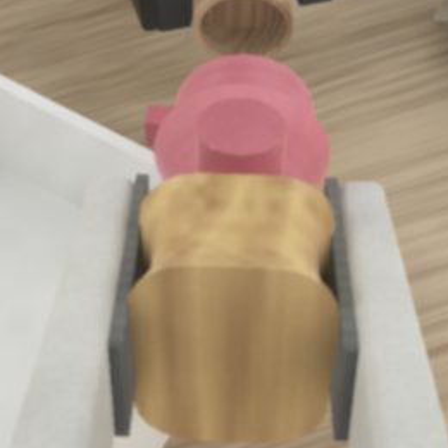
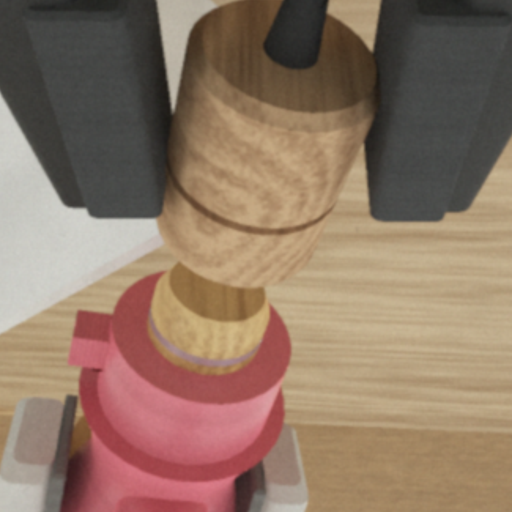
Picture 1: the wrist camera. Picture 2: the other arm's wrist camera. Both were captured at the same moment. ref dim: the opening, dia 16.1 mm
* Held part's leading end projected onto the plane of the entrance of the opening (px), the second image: (239, 217)
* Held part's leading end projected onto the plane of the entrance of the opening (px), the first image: (243, 29)
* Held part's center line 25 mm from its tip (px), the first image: (240, 178)
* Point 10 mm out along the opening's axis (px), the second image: (222, 270)
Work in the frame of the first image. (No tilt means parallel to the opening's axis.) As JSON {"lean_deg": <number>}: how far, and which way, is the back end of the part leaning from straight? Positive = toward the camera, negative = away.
{"lean_deg": 14}
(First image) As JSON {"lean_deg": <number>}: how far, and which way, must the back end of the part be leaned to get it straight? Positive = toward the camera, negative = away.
{"lean_deg": -14}
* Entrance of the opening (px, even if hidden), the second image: (238, 218)
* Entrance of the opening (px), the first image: (242, 28)
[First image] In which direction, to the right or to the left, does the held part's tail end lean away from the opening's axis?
Left
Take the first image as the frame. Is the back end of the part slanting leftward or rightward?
It slants leftward.
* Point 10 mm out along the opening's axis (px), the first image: (244, 69)
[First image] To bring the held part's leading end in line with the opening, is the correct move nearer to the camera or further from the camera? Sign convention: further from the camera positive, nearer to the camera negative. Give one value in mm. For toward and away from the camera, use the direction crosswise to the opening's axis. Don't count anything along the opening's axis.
-0.2
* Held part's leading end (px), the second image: (218, 286)
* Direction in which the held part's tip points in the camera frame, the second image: [0.27, -0.81, -0.52]
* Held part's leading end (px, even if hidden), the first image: (245, 86)
